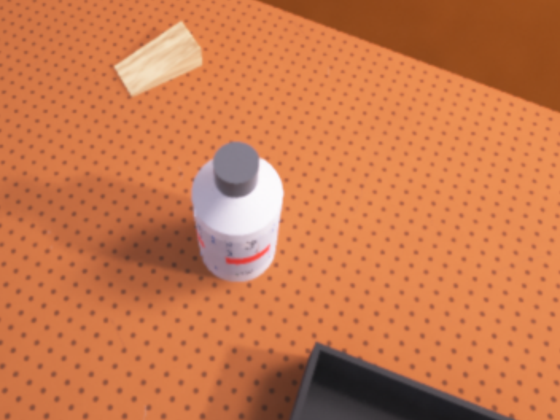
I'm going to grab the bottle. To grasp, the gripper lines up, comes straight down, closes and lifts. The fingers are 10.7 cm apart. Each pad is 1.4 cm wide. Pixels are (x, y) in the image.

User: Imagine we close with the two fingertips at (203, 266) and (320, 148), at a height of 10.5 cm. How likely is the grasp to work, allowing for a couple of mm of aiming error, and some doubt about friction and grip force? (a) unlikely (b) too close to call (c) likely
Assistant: a
